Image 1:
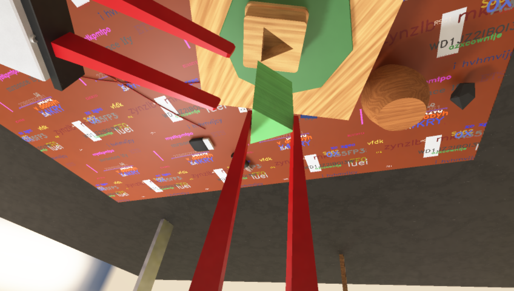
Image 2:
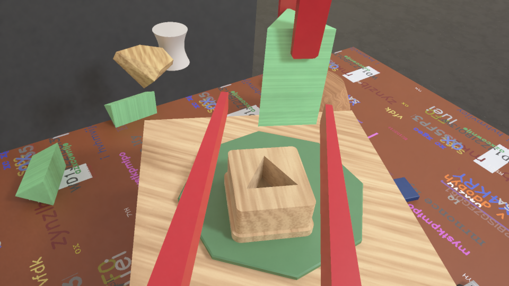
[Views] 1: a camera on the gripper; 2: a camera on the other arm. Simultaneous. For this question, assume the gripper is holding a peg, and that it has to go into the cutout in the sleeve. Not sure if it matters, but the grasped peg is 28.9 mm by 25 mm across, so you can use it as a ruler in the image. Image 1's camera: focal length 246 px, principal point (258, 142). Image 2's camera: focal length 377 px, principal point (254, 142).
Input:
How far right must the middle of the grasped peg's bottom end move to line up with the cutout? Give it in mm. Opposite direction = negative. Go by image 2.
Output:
-3.2
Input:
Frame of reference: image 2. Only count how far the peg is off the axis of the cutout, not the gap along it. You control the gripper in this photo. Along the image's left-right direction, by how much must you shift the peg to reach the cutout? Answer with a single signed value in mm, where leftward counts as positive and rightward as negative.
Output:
+3.2 mm
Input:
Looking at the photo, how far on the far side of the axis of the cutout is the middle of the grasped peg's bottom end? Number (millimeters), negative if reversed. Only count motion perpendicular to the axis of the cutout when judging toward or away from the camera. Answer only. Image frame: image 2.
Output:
1.3
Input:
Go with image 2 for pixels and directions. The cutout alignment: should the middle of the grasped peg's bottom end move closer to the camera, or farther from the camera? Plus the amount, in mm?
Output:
1.3 mm closer
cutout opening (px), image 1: (272, 46)
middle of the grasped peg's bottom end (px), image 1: (268, 79)
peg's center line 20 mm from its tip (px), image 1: (267, 98)
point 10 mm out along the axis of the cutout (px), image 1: (271, 52)
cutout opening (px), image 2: (269, 175)
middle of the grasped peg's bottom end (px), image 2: (283, 115)
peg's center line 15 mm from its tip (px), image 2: (287, 89)
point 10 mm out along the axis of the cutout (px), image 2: (271, 163)
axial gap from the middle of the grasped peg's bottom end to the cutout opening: 42.2 mm
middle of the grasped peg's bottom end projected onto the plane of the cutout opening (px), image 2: (275, 175)
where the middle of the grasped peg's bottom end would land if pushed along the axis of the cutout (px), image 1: (272, 50)
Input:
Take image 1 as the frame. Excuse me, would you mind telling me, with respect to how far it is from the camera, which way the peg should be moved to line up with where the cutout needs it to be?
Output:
Nearer the camera
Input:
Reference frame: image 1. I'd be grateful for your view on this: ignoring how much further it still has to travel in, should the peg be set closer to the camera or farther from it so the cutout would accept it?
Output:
closer
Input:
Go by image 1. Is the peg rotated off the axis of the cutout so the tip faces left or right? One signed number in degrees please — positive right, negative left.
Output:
-3
